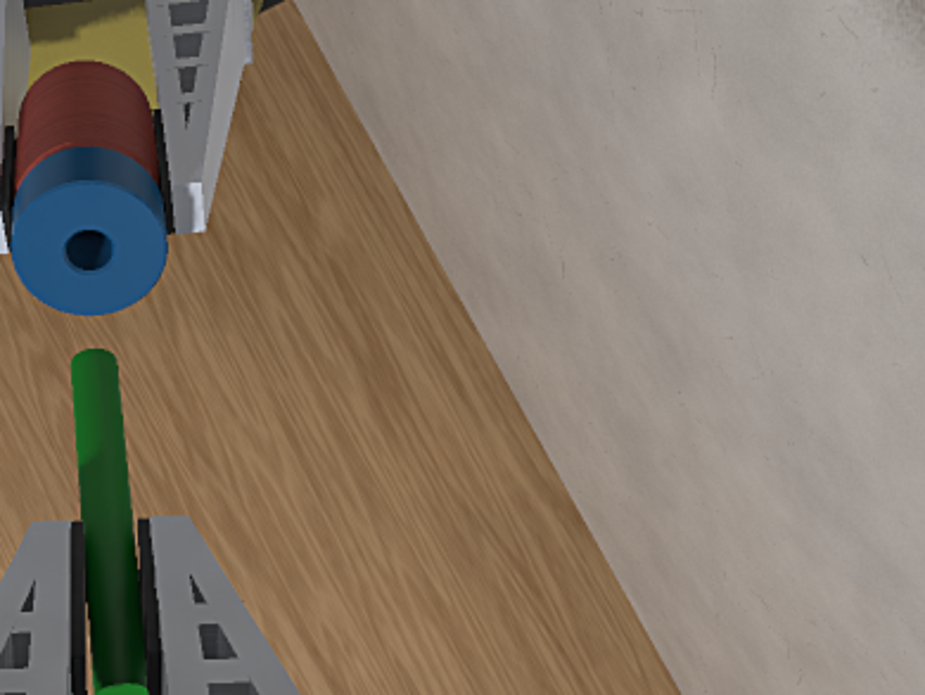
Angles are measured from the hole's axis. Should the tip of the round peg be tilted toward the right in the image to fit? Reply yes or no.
yes
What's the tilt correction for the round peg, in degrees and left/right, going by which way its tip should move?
2° right
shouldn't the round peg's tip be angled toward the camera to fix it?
no
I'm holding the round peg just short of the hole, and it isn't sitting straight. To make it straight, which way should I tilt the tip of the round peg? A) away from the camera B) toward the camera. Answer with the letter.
A
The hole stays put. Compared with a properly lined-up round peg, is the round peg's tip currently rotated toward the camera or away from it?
The tip is rotated 13° toward the camera.
